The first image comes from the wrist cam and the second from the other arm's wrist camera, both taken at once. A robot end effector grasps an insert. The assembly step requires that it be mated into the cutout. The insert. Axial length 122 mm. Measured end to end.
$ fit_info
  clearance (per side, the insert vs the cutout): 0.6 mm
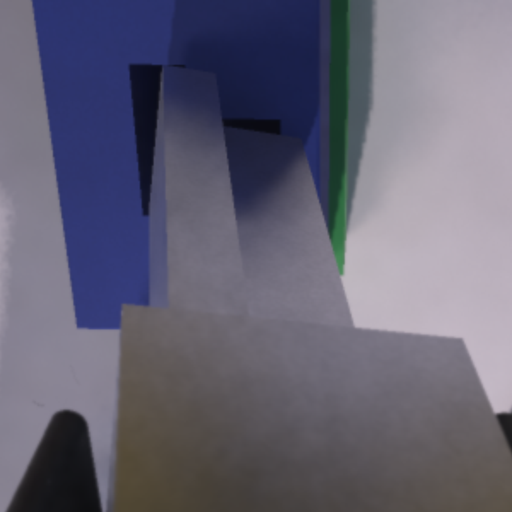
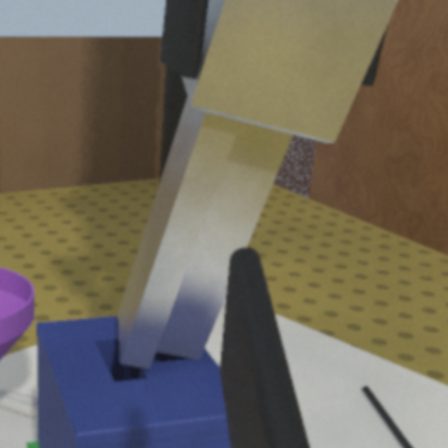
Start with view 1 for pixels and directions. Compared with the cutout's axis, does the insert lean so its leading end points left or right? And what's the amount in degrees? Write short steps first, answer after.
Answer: Leading end at [227, 148]
50 mm back along its center line: [248, 291]
If it were straight, that would be at [180, 217]
The difference has a component of 60.0 px right
At about 6.8 px/mm, that's 60.0 / 6.8 = 8.8 mm
Its back end leans asin(8.8 / 50) = 10° that way, so its leading end points left
Final answer: left, 10 degrees

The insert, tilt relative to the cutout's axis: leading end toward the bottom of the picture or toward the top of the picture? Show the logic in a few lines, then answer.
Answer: Leading end at [227, 148]
50 mm back along its center line: [248, 291]
If it were straight, that would be at [180, 217]
The difference has a component of 78.3 px toward the bottom of the picture
At about 6.71 px/mm, that's 78.3 / 6.71 = 11.7 mm
Its back end leans asin(11.7 / 50) = 14° that way, so its leading end points toward the top of the picture
Final answer: up

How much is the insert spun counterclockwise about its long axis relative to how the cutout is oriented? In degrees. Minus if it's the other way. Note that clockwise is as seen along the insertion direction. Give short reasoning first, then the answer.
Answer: Across its leading end, its midline runs from [155, 137] to [297, 158]
Matched to the cutout, that would run from [155, 151] to [298, 145]
So it's rolled about 11° clockwise
Final answer: -11
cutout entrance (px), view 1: [208, 144]
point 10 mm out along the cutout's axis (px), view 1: [200, 154]
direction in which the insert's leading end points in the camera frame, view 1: [-0.15, -0.68, 0.72]
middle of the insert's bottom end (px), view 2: [159, 344]
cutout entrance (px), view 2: [146, 356]
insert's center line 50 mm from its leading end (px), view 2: [208, 212]
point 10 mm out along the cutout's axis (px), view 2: [147, 328]
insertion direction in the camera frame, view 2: [-0.04, 0.92, 0.38]
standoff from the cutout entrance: 3.9 mm
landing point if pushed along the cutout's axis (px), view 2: [158, 355]
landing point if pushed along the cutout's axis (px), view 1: [230, 144]

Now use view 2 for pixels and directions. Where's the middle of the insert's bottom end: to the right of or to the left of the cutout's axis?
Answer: right

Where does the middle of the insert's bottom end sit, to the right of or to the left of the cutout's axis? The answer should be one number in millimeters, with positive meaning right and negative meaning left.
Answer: 4.1
